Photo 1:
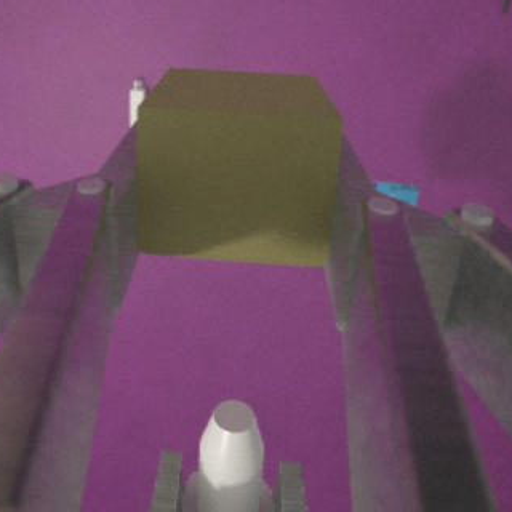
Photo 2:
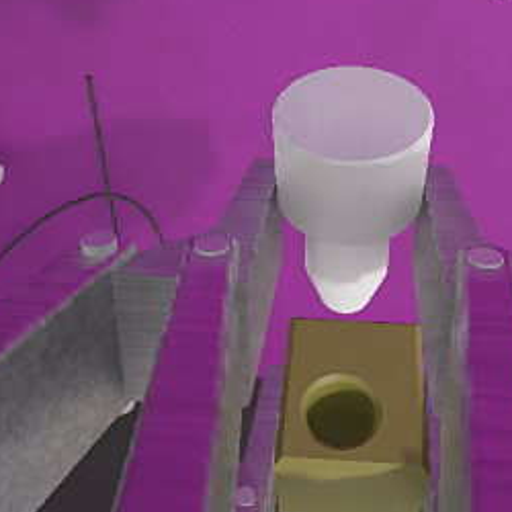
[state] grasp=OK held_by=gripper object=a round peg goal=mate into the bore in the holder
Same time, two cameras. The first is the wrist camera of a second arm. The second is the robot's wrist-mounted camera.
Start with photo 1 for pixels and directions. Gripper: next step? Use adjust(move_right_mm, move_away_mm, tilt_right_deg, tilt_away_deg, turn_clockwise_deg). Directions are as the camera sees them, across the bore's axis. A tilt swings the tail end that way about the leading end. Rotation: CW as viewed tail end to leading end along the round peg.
adjust(-0.1, 0.5, 0, 0, 0)
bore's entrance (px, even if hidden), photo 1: x=246, y=232
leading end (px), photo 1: x=234, y=415
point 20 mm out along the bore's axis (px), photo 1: x=241, y=309
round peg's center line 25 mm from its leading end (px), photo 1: x=228, y=492
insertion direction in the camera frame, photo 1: [0.04, -0.96, -0.28]
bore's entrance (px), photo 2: x=340, y=410
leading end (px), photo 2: x=345, y=292
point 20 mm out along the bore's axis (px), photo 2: x=342, y=369
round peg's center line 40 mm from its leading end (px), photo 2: x=351, y=144
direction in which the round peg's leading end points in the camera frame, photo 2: [0.01, 0.73, 0.69]
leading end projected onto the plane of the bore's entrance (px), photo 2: x=340, y=412
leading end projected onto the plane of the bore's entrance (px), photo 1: x=246, y=233
